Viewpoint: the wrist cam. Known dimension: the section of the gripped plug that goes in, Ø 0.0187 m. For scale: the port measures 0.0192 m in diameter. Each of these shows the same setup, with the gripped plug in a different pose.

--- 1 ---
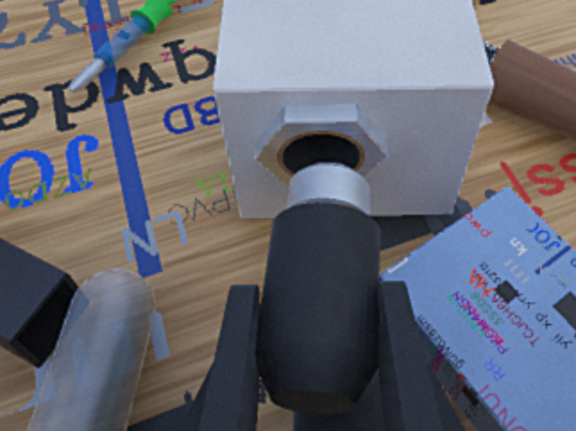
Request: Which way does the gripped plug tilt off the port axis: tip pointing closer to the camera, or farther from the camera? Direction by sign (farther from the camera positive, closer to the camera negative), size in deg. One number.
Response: 0.3
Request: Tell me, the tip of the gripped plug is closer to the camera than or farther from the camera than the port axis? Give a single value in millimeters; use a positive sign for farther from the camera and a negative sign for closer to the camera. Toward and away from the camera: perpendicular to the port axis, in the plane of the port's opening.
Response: -1.2
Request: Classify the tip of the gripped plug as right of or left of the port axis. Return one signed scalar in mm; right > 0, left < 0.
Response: 2.0
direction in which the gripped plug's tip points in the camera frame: [0.06, -0.78, 0.63]

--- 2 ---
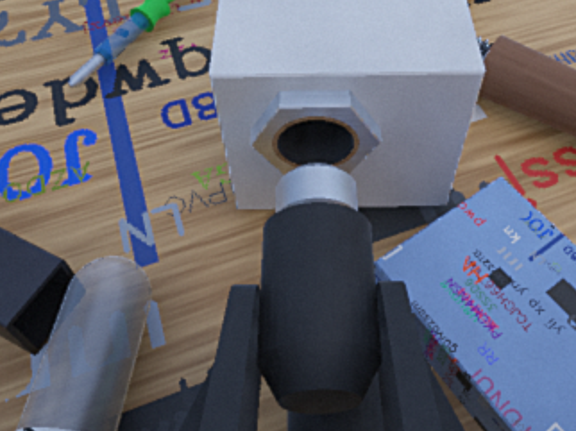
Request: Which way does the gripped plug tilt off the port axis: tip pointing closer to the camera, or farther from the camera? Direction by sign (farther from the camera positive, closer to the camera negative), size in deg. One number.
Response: 0.0
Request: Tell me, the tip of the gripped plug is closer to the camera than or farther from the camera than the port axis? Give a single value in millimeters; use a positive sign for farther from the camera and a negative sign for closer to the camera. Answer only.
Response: 0.0
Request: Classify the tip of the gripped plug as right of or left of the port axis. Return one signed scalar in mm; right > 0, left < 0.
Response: 0.0
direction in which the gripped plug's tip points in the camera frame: [-0.03, -0.77, 0.64]

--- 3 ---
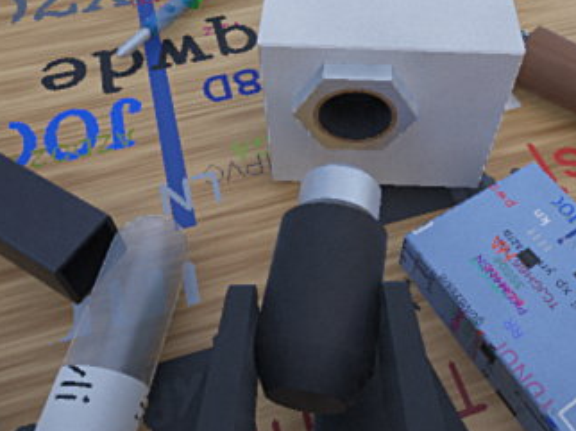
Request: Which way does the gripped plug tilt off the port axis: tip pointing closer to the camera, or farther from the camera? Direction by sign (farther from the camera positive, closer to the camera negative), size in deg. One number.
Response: -1.2
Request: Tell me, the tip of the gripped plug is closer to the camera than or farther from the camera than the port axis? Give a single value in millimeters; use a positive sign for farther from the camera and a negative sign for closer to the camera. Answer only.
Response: -0.1
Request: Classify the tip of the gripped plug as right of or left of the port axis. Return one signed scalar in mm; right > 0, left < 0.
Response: -2.7
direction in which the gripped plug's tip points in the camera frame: [0.15, -0.77, 0.62]

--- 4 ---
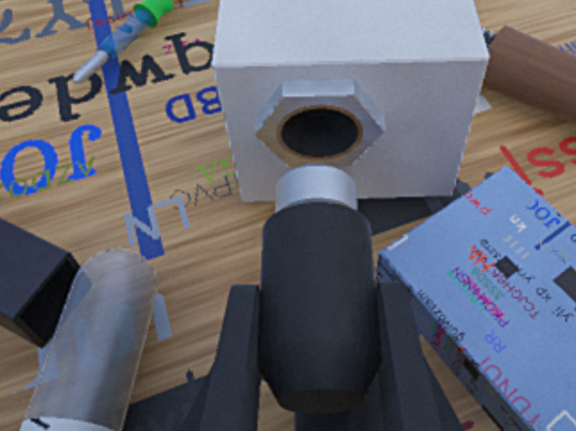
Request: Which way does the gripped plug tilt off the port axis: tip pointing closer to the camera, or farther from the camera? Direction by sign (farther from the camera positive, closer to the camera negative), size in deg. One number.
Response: 0.1
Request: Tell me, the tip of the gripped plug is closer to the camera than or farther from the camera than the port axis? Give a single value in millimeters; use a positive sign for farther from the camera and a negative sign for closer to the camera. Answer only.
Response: 2.2
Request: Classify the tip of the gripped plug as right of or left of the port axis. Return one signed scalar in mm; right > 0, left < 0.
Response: -1.3
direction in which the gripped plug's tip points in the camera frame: [-0.04, -0.76, 0.65]

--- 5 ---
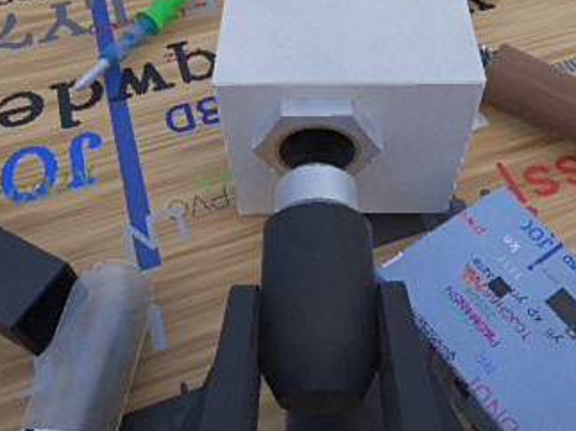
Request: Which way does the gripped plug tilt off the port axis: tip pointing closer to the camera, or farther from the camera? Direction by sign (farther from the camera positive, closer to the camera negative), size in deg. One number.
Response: 0.0
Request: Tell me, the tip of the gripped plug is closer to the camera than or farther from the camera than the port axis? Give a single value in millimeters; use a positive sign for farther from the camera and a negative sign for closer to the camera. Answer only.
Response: -2.2
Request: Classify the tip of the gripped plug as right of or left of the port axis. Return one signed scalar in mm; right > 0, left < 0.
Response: -0.2
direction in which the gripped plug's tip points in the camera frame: [-0.03, -0.77, 0.64]

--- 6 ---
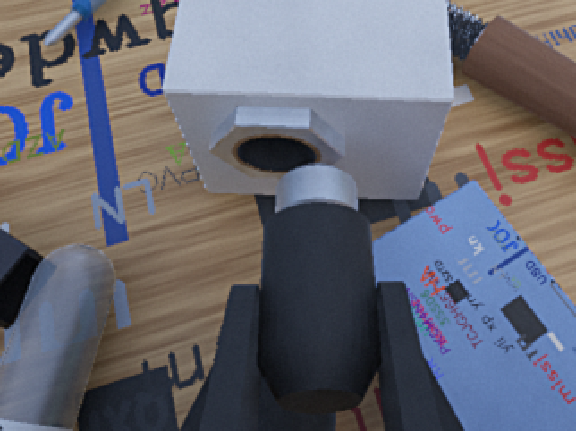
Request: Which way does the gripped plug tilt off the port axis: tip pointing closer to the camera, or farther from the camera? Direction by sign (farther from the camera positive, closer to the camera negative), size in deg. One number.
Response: 11.0
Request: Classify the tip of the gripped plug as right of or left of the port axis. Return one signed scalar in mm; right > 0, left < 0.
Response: 9.8
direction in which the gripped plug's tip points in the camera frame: [-0.03, -0.77, 0.64]

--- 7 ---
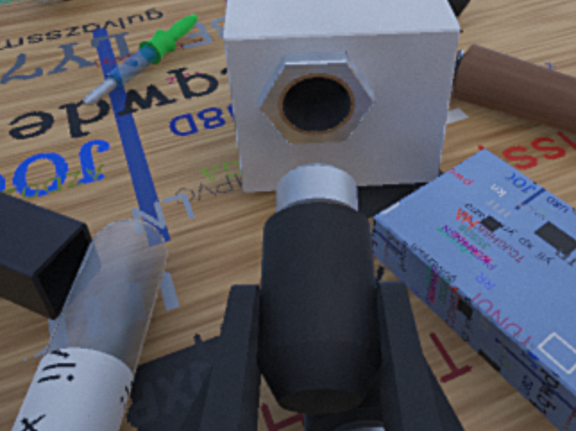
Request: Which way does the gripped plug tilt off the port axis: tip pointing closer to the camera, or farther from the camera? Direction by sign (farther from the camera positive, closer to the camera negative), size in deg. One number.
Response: -11.3
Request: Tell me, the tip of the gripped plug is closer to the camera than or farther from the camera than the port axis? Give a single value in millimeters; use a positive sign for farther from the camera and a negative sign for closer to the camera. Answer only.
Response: -1.7
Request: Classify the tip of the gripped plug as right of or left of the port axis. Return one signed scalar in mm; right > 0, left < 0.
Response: -1.8
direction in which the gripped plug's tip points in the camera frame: [-0.03, -0.77, 0.64]

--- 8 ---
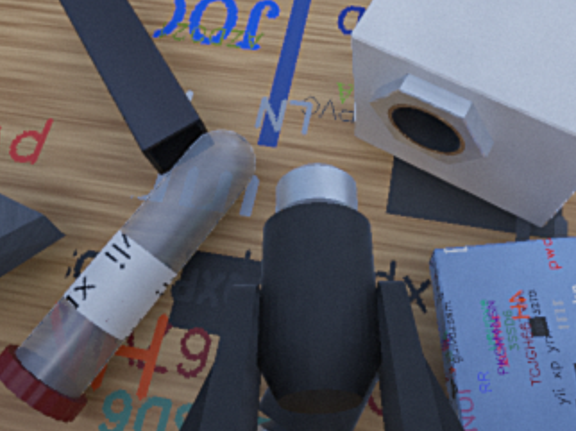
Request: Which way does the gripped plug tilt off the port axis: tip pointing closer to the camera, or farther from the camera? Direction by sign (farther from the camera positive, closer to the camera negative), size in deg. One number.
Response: 21.7
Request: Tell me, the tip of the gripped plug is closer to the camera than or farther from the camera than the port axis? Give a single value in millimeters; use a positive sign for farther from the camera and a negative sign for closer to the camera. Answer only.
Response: -2.5
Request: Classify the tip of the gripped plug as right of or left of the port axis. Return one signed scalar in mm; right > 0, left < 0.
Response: -17.0
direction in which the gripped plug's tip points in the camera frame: [-0.03, -0.77, 0.64]
